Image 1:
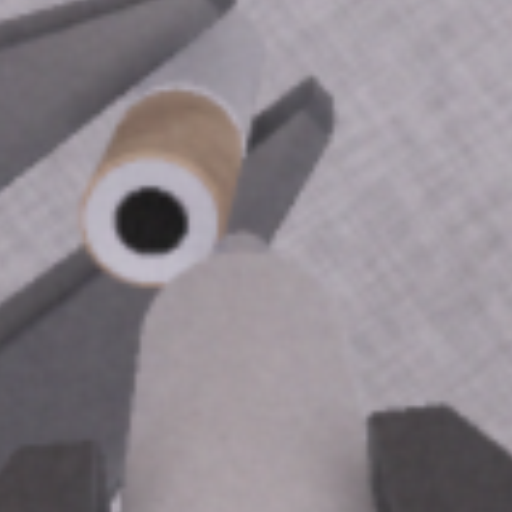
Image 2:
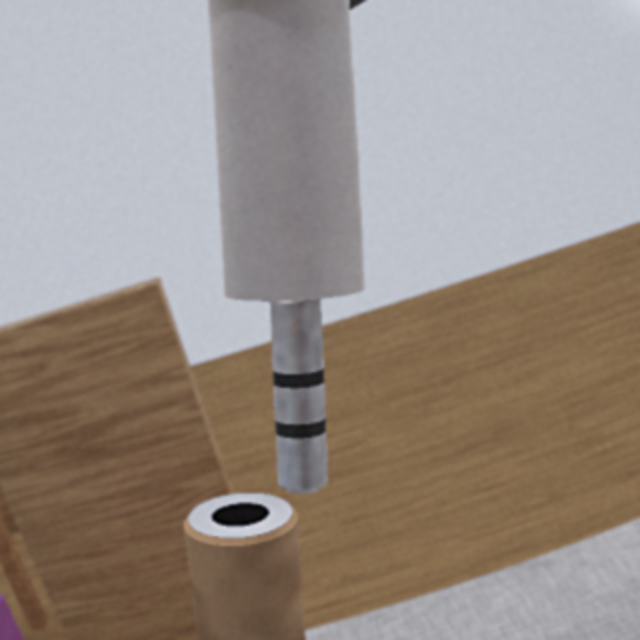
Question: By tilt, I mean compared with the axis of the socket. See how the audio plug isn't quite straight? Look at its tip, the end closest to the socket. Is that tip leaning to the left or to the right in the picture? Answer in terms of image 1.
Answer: Left
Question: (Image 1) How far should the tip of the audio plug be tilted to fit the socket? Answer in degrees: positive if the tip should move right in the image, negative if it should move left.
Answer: +4°
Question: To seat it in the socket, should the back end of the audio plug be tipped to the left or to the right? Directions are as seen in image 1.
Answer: left
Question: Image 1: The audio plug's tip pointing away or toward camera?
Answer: away
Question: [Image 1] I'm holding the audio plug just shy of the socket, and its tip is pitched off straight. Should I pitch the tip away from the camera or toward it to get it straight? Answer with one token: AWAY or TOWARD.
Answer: TOWARD
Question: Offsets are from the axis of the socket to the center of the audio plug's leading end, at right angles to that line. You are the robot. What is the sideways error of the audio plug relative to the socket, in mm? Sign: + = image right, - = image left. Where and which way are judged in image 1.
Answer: +5.1 mm
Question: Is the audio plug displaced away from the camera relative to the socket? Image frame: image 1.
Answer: Yes
